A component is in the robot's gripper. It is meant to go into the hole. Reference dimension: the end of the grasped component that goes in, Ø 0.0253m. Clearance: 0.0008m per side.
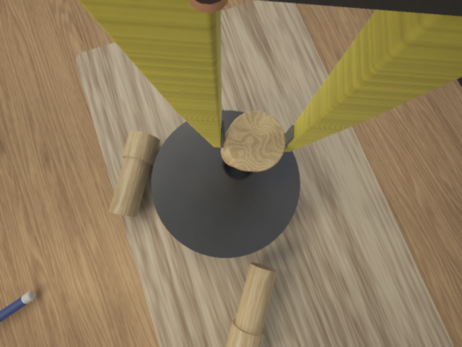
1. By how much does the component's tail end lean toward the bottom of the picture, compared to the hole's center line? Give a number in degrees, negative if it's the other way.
11
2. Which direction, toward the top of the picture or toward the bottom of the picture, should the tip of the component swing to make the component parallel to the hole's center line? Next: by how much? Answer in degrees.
down, 11 deg
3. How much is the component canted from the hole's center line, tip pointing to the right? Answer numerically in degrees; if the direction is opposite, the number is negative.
-4
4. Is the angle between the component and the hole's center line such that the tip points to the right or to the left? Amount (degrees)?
left, 4 deg
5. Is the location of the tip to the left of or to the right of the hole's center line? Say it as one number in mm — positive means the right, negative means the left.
-3.5
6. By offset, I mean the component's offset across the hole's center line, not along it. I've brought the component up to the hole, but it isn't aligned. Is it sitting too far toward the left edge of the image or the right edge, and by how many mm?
The left edge, 3.5 mm
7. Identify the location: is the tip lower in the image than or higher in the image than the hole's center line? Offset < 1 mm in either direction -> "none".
higher
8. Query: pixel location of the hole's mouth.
(239, 163)
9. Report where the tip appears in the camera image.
(236, 151)
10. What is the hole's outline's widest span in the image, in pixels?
30 px
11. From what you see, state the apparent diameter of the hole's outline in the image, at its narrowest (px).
29 px
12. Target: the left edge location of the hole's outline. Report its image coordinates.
(224, 163)
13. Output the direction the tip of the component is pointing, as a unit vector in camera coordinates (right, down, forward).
[-0.11, -0.02, 0.99]
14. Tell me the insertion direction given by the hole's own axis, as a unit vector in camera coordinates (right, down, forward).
[-0.03, 0.17, 0.99]
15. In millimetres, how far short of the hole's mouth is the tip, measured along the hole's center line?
Hard to tell when looking along the axis: probably 9 to 32 mm. A look from the side would help.
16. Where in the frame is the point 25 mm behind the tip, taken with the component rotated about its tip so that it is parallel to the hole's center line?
(238, 142)
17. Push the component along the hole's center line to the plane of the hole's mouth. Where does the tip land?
(235, 157)
